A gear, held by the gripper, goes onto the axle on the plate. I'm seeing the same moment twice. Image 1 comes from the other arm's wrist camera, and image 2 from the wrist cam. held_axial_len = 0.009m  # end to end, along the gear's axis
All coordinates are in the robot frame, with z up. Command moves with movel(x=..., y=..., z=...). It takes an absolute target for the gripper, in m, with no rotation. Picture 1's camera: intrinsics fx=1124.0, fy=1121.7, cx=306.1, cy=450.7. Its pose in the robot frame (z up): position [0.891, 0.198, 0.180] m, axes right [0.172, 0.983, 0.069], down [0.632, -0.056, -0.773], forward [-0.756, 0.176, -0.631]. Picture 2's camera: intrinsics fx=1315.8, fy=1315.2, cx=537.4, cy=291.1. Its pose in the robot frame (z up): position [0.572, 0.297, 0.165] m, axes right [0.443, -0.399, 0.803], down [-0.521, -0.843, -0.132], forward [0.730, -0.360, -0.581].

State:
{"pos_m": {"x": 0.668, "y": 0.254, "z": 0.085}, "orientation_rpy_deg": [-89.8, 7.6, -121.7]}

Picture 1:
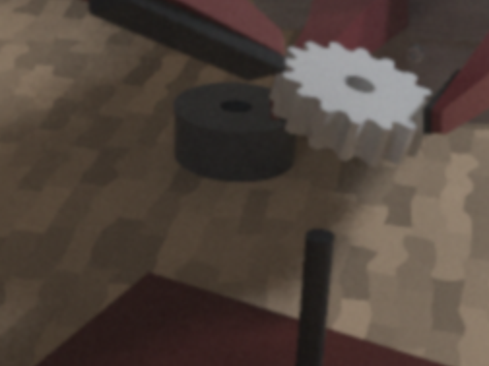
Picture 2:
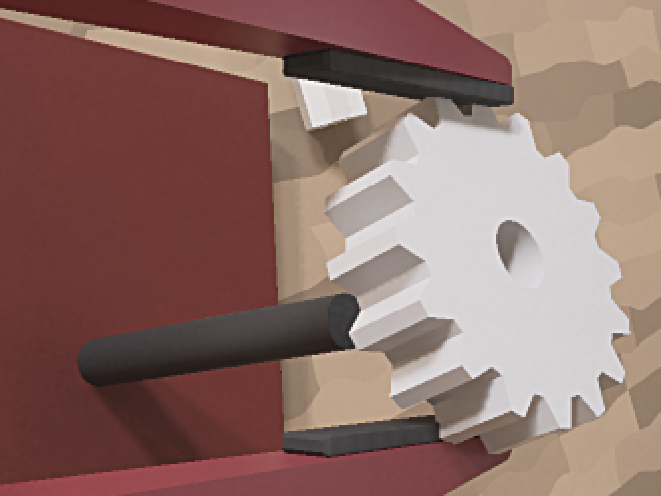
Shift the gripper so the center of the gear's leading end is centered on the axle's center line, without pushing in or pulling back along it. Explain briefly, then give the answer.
Now at {"x": 0.668, "y": 0.254, "z": 0.085}
Move by {"x": 0.007, "y": -0.005, "z": 0.000}
x: 0.668 + 0.007 = 0.675
y: 0.254 - 0.005 = 0.249
z: 0.085 + 0.000 = 0.085
=> movel(x=0.675, y=0.249, z=0.085)
